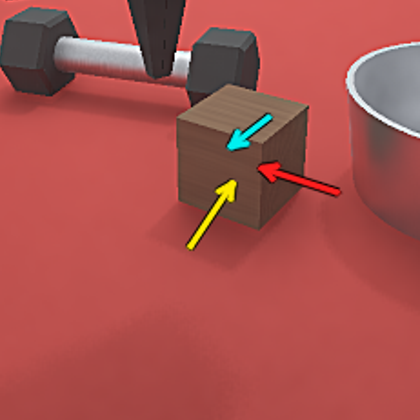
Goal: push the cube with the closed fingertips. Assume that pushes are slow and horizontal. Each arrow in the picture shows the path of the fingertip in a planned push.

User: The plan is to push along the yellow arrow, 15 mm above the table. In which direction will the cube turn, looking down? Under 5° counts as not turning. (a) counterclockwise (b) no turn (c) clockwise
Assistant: b
